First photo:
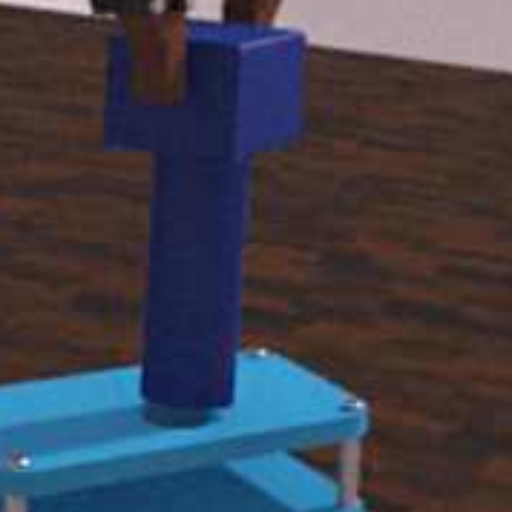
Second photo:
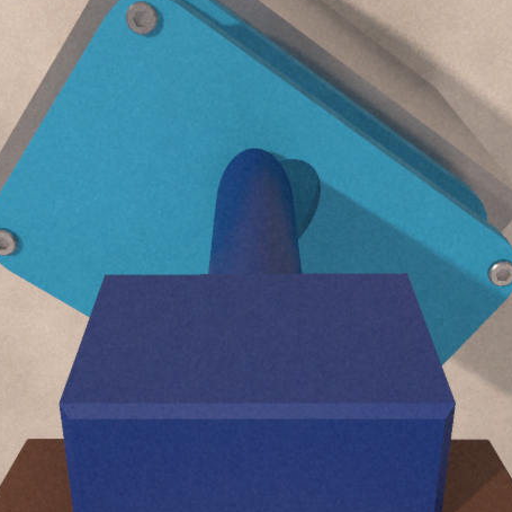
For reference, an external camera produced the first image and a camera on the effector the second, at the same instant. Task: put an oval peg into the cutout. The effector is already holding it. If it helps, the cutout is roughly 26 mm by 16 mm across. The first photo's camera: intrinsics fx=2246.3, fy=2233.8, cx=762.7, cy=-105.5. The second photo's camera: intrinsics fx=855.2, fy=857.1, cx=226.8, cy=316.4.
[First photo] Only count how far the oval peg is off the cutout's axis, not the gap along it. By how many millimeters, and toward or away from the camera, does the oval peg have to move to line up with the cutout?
1.6 mm toward the camera.
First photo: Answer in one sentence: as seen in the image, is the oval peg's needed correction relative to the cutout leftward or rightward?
Its needed correction is leftward.
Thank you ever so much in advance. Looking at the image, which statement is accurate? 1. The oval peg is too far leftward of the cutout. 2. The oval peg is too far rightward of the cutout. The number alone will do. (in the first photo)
2
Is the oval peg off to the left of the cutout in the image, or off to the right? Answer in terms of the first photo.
It's off to the right.
